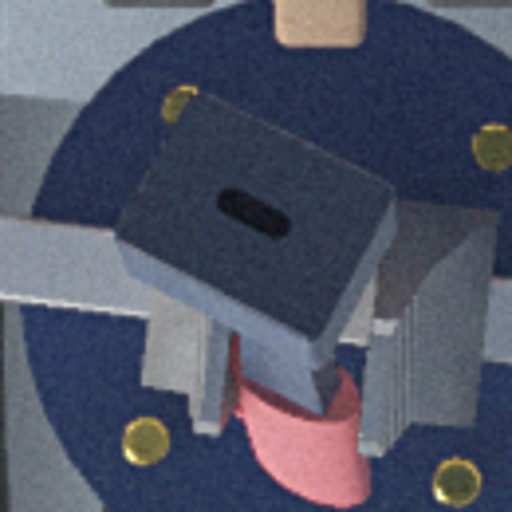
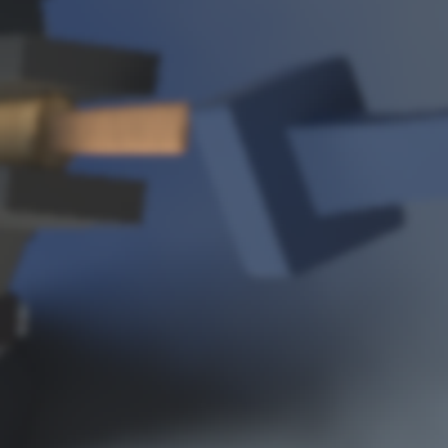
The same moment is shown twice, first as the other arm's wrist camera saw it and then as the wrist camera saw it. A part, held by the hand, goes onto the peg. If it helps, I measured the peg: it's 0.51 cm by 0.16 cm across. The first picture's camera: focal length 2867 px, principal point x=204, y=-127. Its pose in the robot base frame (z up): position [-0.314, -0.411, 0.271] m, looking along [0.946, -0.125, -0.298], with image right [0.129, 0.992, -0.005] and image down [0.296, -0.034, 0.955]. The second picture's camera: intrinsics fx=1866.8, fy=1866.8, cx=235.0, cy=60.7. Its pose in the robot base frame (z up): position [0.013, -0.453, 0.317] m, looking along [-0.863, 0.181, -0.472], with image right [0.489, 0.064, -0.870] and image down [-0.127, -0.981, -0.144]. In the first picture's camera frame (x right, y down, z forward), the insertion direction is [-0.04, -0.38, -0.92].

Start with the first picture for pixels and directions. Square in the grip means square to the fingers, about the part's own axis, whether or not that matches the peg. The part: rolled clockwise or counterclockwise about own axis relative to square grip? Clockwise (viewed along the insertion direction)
counterclockwise
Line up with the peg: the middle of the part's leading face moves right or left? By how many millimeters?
right, 4.5 mm
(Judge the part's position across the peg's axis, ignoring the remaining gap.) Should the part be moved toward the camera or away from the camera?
away from the camera
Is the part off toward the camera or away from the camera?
toward the camera
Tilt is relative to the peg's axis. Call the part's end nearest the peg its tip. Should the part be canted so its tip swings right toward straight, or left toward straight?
Right
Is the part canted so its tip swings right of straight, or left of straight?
Left
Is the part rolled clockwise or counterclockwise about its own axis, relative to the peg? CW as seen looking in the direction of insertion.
counterclockwise
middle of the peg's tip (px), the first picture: x=320, y=34
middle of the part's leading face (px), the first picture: x=253, y=212
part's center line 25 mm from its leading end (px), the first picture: x=274, y=302
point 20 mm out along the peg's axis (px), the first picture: x=320, y=136
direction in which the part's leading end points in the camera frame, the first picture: [-0.08, -0.37, -0.92]
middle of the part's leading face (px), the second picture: x=274, y=167
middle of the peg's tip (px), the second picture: x=183, y=126
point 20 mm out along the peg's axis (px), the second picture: x=266, y=123
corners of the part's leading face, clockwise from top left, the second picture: x=184, y=108, x=300, y=60, x=360, y=225, x=246, y=277
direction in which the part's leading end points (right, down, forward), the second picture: [-0.41, 0.09, 0.91]
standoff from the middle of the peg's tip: 28.5 mm
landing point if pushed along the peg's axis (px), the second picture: x=154, y=166
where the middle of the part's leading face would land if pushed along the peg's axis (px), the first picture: x=243, y=78
